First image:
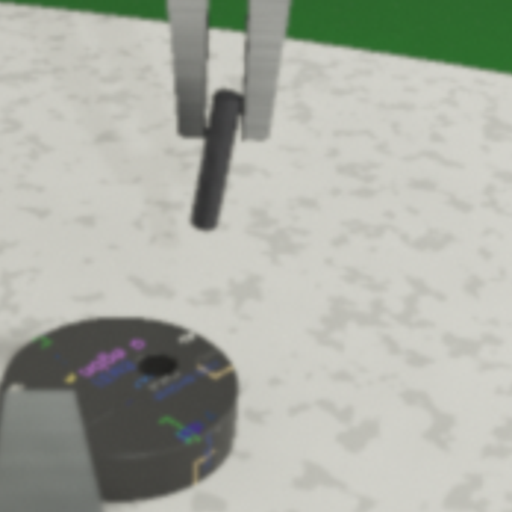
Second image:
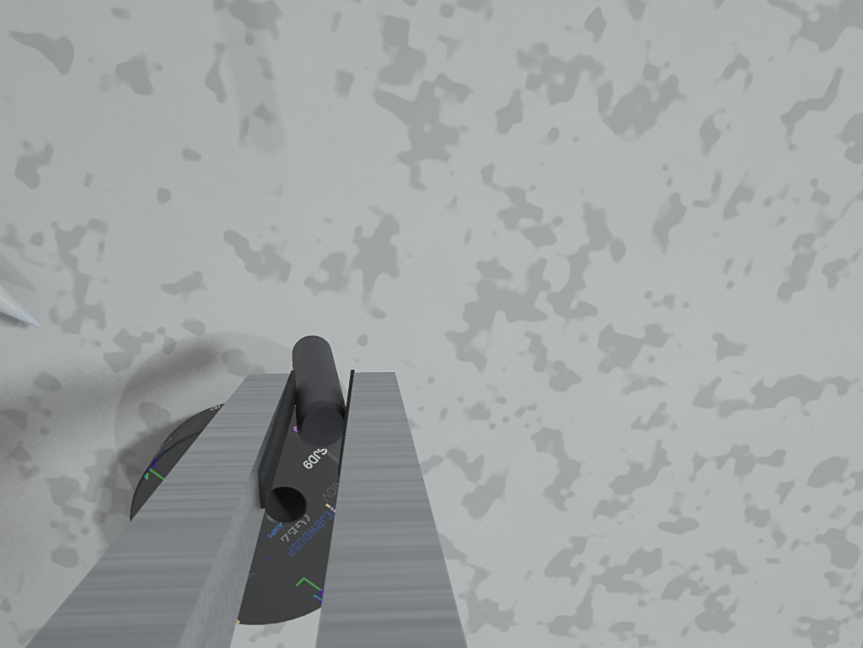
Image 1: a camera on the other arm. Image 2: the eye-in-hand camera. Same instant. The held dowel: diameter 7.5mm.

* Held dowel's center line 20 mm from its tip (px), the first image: (217, 152)
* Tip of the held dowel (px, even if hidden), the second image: (311, 353)
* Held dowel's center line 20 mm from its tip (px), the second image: (317, 389)
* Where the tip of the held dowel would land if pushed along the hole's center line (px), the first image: (201, 272)
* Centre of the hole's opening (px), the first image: (156, 364)
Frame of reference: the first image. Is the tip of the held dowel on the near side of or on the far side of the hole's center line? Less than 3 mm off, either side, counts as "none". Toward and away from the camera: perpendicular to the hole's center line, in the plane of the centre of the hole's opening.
Far side
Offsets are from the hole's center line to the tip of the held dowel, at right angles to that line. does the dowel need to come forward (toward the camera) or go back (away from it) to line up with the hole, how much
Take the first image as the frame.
forward, 41.2 mm
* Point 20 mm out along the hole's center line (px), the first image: (157, 289)
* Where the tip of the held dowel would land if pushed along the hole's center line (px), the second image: (318, 330)
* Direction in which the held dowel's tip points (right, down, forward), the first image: [-0.16, 0.86, 0.49]
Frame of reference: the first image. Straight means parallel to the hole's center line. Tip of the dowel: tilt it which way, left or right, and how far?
8° to the right
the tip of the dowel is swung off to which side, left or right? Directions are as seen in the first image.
left
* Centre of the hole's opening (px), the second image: (284, 505)
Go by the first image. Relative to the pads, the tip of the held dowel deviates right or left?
Left
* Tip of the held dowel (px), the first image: (203, 226)
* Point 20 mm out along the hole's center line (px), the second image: (270, 562)
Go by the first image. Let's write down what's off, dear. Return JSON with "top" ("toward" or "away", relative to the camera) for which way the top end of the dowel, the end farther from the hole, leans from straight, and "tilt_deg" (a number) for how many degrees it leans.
{"top": "away", "tilt_deg": 3}
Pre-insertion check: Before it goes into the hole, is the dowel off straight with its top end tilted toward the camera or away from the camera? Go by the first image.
Its top end is tilted 3° away from the camera.
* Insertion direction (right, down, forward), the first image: [-0.01, 0.84, 0.55]
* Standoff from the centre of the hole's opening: 13.2 mm
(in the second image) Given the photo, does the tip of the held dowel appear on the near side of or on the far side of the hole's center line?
Near side
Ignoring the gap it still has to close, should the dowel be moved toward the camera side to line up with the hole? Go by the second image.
No
